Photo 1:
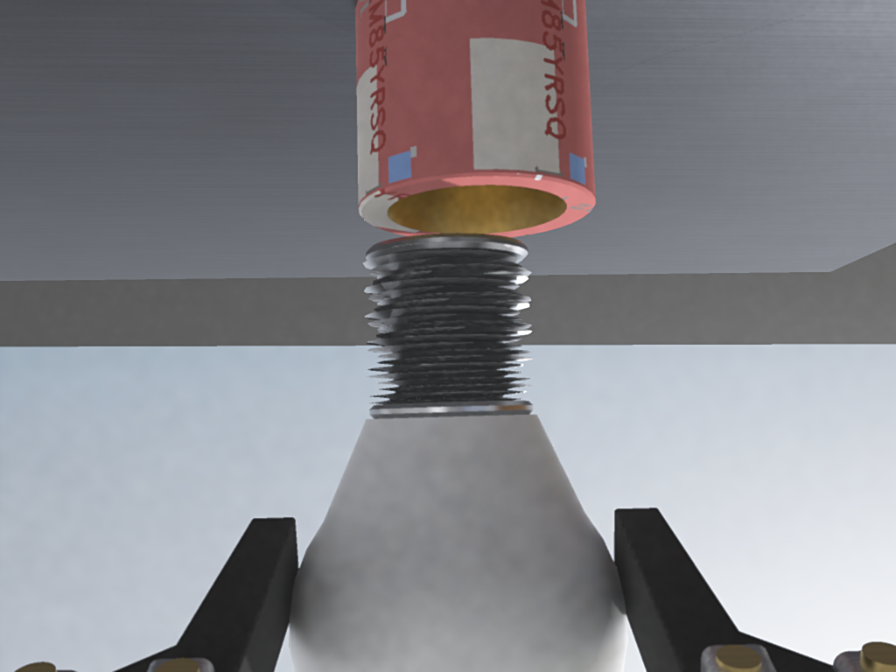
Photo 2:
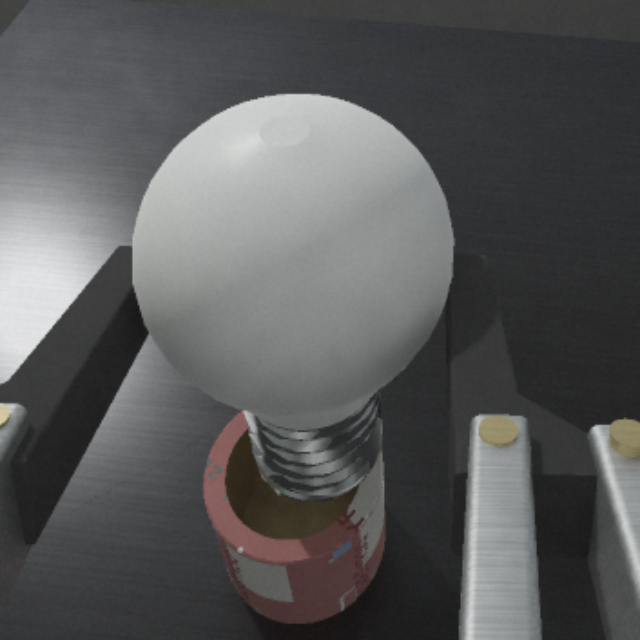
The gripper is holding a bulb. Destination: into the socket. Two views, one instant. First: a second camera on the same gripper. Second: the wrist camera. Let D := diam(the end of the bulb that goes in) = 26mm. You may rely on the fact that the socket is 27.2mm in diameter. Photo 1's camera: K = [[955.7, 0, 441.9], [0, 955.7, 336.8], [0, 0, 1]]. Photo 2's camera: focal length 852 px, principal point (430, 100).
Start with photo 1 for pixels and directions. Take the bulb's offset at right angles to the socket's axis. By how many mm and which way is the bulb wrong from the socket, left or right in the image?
4.8 mm left

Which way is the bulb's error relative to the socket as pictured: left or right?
Left

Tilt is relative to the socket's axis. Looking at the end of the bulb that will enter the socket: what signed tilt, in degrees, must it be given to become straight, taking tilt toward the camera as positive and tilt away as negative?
-3°

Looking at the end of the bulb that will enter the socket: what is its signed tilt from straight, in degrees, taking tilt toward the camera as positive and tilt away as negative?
3°

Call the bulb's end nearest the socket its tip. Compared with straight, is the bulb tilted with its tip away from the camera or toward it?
It's tilted with its tip toward the camera.

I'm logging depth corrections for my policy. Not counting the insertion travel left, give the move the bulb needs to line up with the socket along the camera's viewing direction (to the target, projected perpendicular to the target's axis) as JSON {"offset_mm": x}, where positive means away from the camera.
{"offset_mm": -3.2}

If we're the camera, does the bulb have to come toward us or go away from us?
toward us

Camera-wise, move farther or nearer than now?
Nearer
